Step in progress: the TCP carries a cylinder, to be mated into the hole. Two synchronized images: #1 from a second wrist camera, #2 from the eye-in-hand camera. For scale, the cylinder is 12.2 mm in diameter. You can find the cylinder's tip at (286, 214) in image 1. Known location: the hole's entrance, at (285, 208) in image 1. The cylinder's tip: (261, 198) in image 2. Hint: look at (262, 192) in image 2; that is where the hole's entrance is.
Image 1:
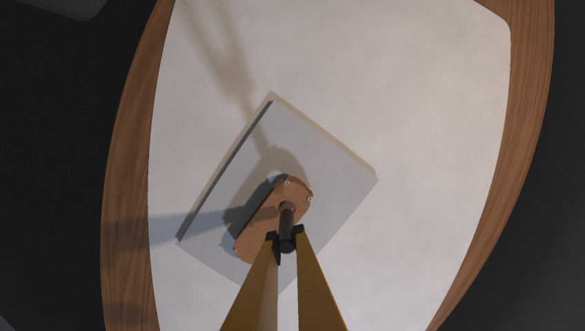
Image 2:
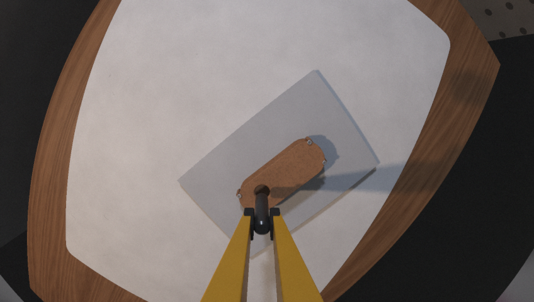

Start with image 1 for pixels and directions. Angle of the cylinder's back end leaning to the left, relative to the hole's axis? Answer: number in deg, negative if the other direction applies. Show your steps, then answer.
Tip at (286, 214)
50 mm back along its center line: (286, 241)
If it were straight, that would be at (286, 241)
The difference has a component of 0.3 px to the left
At about 1.44 px/mm, that's 0.3 / 1.44 = 0.2 mm
Its back end leans asin(0.2 / 50) = 0° that way
So: 0
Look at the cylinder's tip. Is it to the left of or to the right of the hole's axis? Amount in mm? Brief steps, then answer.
Tip at (286, 214), hole at (285, 208)
Gap along the axis ≈ 14.5 mm
Pushed straight in, it lands at (286, 208)
Its miss has a component of 0.9 px to the right
Scale that way ≈ 1.07 px/mm
Offset = 0.9 / 1.07 = 0.8 mm
So: Right, 0.8 mm
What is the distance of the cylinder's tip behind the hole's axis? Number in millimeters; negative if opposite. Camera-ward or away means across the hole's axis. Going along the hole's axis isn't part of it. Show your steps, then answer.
Image 1: tip at (286, 214), hole at (285, 208)
Image 2: tip at (261, 198), hole at (262, 192)
Let g be the gap along the axis, d the offset away from image 1's camera, and s the offset to the right in image 1
s ≈ 0.8 mm
In image 1 it looks 4.8 mm out along the axis: 0.36 g + 0.93 d = 4.8
In image 2 it looks 5.4 mm out along the axis: 0.37 g - 0.89 d - 0.26 s = 5.4
Solving: g = 14.3 mm, d = -0.4 mm
So: -0.4
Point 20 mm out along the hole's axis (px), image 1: (285, 217)
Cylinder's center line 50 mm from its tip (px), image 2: (261, 223)
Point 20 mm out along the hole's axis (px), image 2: (262, 200)
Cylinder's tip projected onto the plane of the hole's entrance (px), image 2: (261, 192)
